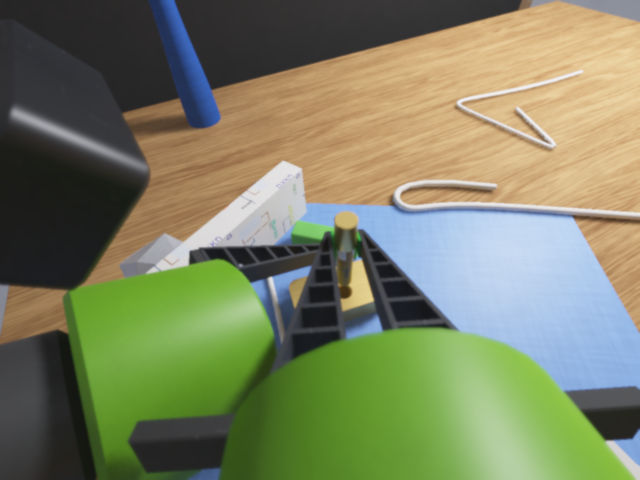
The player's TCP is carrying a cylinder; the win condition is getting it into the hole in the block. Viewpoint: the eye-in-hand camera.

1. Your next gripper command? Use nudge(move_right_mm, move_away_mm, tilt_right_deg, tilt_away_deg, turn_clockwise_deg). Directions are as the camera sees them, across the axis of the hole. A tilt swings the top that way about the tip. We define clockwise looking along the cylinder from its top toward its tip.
nudge(0.0, -0.1, 0, 0, 0)
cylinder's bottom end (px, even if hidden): [344, 279]
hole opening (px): [343, 291]
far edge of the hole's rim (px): [344, 285]
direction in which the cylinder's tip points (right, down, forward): [0.04, 0.62, 0.78]
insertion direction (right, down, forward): [0.04, 0.62, 0.78]
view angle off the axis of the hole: 29°
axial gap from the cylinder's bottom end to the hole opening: 0.0162 m
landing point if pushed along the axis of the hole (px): [343, 291]
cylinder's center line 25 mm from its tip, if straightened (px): [344, 258]
